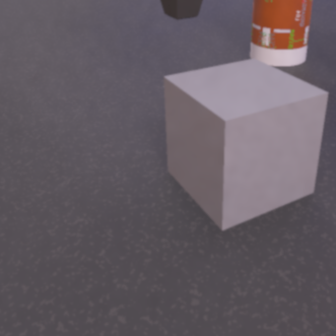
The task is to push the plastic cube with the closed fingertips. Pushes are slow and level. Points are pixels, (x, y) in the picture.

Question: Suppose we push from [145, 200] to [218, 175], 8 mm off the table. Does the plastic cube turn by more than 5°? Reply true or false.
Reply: false
